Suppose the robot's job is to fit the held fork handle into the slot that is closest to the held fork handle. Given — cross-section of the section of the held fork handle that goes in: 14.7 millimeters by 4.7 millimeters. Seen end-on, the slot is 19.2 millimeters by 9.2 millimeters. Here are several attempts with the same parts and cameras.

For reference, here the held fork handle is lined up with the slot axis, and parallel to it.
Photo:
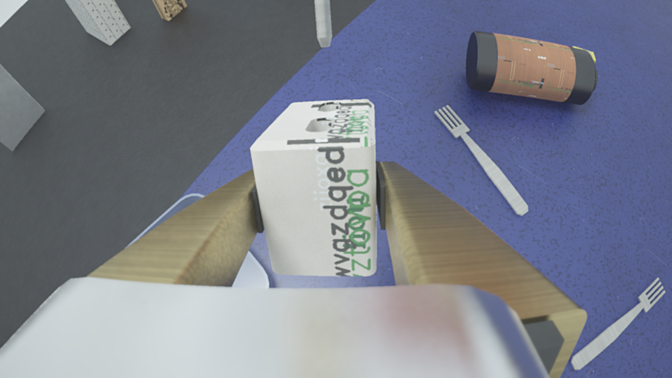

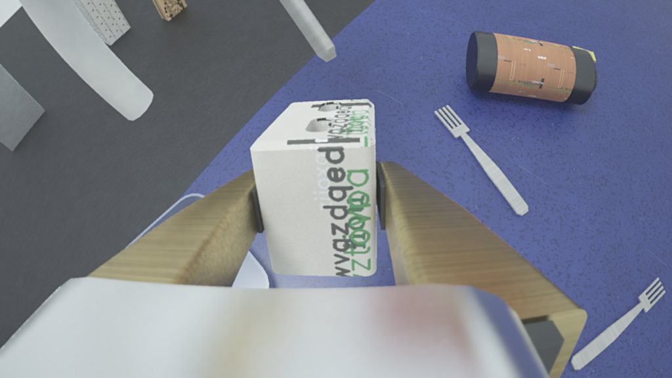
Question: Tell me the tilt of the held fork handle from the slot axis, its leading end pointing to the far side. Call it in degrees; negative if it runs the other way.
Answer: -3.4
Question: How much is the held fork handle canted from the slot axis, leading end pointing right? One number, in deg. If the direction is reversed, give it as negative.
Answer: 29.2
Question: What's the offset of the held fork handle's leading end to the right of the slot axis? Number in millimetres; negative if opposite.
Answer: 2.0
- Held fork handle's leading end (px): (331, 59)

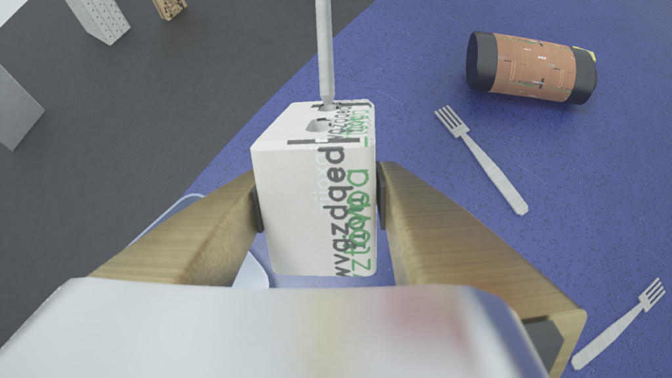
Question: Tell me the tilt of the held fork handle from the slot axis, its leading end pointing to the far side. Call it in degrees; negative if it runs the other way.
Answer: -8.3
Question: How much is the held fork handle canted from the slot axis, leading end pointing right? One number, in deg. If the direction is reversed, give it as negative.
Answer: -1.3
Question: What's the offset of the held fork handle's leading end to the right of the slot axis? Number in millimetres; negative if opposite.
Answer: -0.6
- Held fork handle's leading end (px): (328, 104)

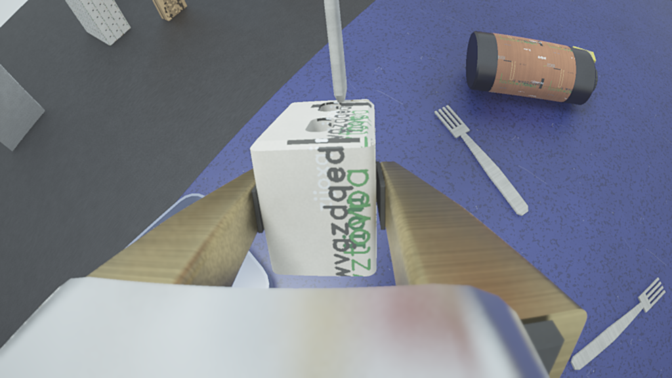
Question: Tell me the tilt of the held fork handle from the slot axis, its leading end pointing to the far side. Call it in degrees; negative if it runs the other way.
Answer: 5.9
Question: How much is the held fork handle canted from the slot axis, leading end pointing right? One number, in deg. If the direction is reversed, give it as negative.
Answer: 2.0
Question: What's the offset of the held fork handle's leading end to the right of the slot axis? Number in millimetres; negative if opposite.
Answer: 5.2
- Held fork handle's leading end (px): (341, 99)

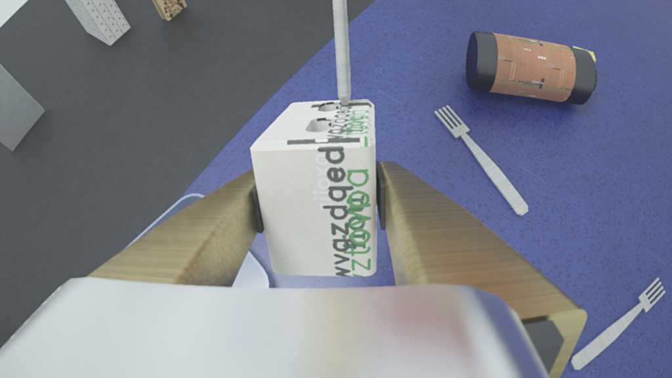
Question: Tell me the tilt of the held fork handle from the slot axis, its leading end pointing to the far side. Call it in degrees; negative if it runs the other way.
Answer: -2.0
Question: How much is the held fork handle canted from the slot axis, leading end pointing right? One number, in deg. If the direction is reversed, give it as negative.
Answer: -0.5
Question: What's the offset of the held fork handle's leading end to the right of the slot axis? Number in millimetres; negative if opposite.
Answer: 6.6
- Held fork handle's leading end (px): (345, 103)

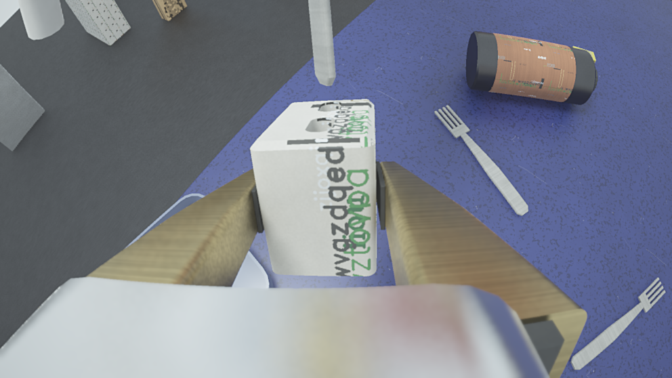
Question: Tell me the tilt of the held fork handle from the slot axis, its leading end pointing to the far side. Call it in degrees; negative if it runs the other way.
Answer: 3.7
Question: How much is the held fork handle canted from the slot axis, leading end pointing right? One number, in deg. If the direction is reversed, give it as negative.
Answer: 0.7
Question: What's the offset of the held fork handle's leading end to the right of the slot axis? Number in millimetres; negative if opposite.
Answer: -1.0
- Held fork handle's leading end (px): (325, 84)

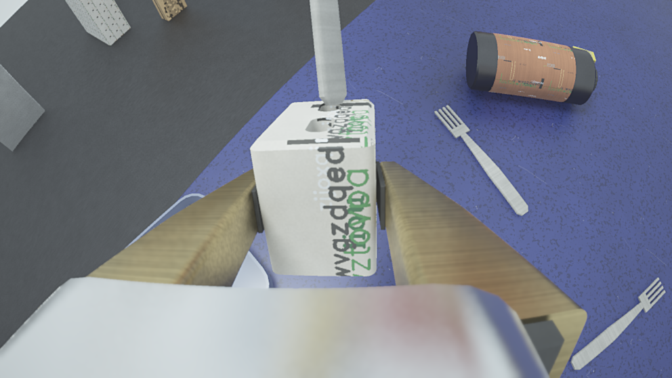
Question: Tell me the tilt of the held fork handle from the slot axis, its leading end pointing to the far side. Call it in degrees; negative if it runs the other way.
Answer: -9.1
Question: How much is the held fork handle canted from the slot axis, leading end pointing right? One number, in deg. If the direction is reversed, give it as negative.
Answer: 1.6
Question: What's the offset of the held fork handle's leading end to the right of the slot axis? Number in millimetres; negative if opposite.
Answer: 1.9
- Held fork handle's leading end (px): (334, 104)

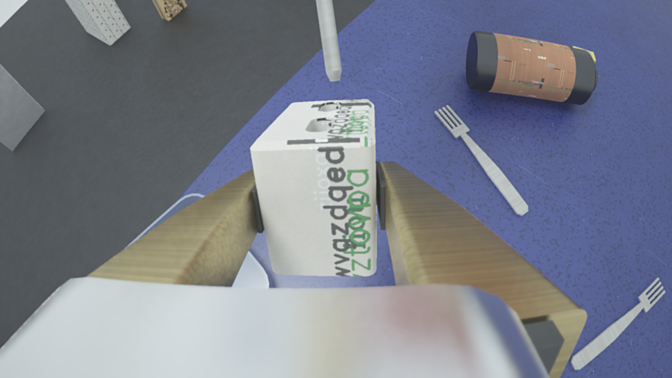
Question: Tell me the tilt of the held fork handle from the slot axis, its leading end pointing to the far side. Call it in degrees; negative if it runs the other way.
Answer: -7.9
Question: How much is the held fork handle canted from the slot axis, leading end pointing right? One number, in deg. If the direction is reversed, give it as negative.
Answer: 3.8
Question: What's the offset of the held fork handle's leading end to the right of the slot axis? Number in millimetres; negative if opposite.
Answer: 2.8
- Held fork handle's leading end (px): (334, 80)
